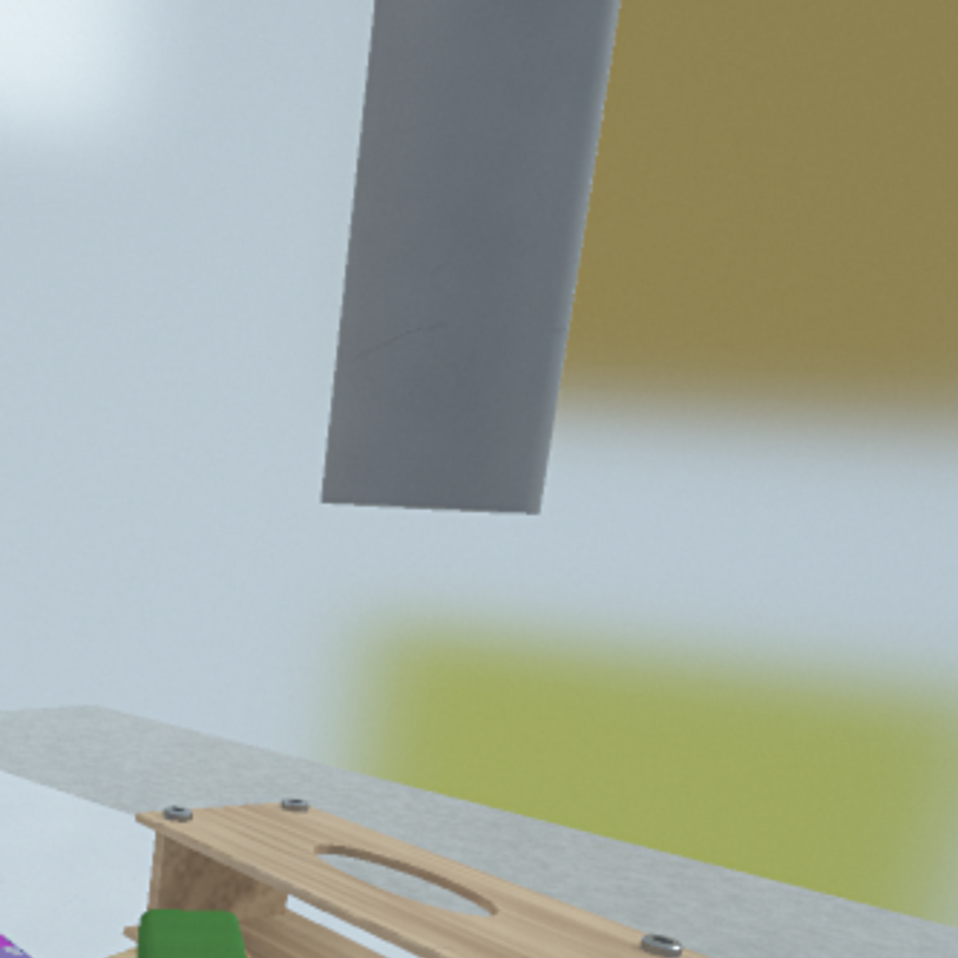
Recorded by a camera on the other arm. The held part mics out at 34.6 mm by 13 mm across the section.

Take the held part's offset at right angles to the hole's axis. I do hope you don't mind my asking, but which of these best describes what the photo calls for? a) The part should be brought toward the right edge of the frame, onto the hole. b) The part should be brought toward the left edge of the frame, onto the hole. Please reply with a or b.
a

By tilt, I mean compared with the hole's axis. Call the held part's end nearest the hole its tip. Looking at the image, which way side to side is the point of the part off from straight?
Right

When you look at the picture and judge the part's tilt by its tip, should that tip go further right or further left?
The tip should go further left.
